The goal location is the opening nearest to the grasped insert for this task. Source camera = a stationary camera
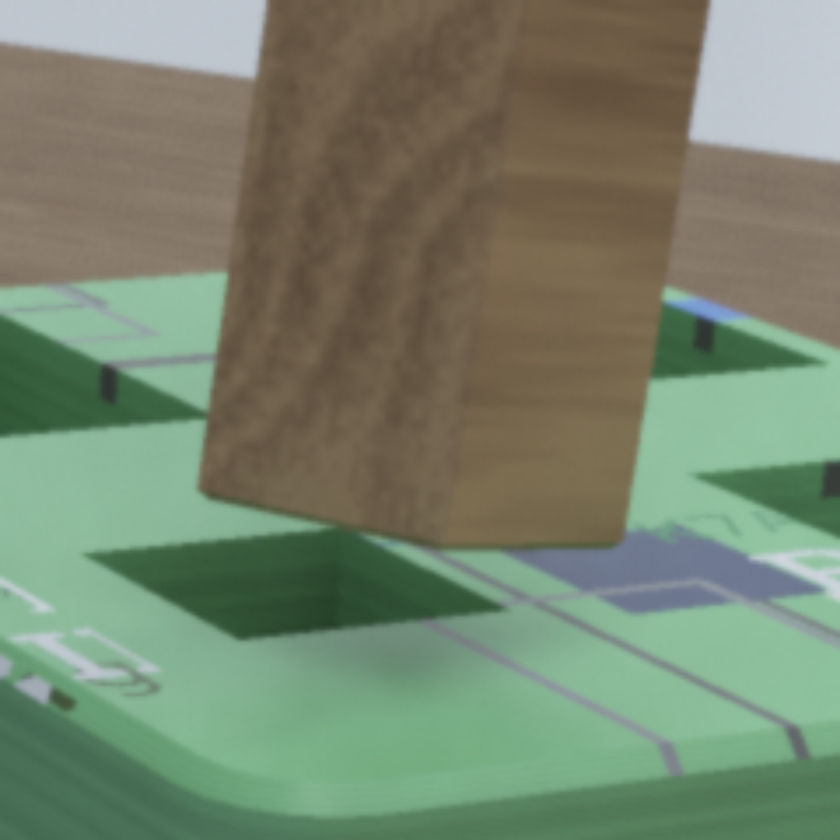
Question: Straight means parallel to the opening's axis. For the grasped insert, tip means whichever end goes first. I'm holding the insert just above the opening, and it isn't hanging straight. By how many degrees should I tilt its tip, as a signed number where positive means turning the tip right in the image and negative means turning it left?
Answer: 4°

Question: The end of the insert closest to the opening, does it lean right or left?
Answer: It leans left.

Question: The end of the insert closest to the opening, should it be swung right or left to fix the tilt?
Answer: It should be swung right.

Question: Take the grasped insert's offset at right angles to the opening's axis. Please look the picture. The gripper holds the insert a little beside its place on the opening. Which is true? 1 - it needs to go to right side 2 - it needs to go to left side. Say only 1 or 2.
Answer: 2

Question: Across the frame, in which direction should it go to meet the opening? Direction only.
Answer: left

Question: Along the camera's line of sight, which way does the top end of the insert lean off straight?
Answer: Away from the camera

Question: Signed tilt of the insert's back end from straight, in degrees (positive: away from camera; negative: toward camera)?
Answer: +9°

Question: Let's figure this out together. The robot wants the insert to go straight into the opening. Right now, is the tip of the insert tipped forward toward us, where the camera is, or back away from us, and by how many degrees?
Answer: Forward toward us, 9 degrees.

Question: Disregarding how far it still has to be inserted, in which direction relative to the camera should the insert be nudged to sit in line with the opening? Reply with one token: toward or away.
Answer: away

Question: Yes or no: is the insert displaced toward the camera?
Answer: Yes
